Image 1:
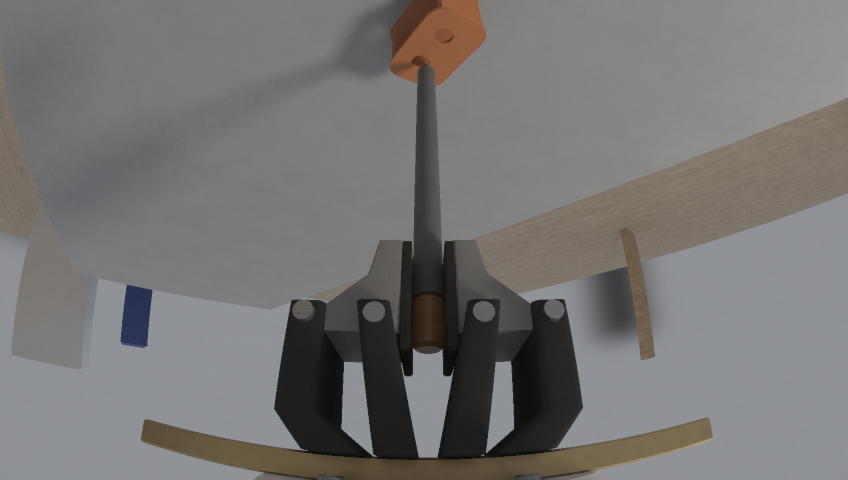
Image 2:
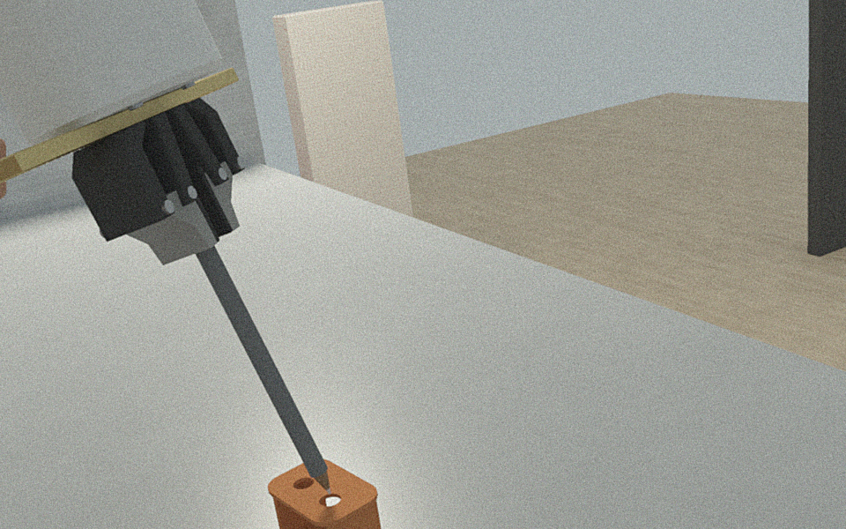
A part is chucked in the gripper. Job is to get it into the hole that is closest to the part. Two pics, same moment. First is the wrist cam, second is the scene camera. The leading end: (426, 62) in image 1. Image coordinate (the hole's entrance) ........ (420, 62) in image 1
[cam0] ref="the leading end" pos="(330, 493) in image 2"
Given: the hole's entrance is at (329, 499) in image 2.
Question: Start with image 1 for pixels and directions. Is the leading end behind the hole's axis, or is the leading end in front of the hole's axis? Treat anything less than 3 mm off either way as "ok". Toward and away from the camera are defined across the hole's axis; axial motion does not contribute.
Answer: ok
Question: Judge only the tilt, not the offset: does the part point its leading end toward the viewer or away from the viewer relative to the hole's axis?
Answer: Away
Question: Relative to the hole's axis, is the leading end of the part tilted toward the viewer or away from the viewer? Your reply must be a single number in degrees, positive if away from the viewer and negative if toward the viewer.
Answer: +16
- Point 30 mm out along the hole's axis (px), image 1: (423, 108)
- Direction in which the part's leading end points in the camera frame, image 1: [0.00, -0.81, 0.59]
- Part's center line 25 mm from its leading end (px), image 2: (303, 441)
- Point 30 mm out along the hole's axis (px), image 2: (317, 432)
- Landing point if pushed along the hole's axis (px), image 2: (330, 496)
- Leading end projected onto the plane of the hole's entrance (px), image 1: (426, 60)
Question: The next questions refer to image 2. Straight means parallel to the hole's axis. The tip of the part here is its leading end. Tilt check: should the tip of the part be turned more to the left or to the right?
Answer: left
